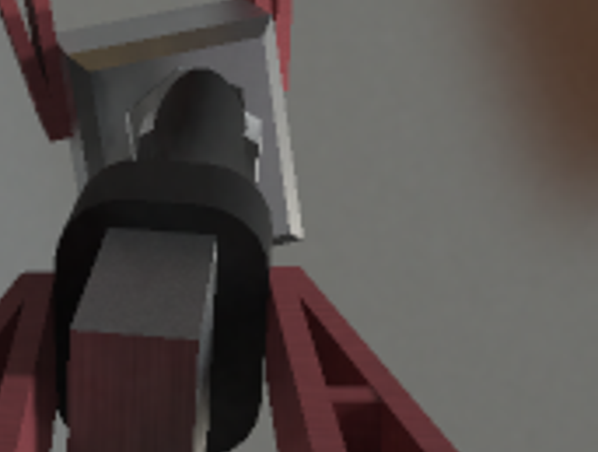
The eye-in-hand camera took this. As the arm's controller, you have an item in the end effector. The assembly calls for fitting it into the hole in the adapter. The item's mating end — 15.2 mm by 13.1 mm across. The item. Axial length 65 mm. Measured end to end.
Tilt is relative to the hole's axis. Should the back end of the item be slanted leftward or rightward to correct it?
It should be slanted rightward.
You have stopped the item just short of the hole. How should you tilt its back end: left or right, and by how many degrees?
Right, 19°
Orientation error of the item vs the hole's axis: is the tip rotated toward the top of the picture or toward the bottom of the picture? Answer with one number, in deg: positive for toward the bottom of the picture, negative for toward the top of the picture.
-4
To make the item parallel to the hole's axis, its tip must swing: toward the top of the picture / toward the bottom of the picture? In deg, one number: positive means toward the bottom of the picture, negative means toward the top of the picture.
+4
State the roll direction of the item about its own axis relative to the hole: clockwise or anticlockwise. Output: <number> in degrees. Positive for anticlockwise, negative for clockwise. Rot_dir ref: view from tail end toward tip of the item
-11
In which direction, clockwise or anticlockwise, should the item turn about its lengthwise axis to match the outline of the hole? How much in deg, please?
Anticlockwise, 11°
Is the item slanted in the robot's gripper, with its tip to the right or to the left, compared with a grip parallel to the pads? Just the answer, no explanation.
Right
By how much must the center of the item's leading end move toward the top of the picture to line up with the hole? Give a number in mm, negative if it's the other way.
0
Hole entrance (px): (189, 133)
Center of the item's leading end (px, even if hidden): (202, 147)
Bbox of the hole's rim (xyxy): [130, 72, 246, 192]
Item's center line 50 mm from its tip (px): (154, 352)
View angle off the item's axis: 19°
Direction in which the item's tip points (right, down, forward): [0.09, -0.25, 0.97]
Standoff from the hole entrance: 7 mm
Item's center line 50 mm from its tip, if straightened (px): (356, 307)
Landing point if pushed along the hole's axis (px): (188, 132)
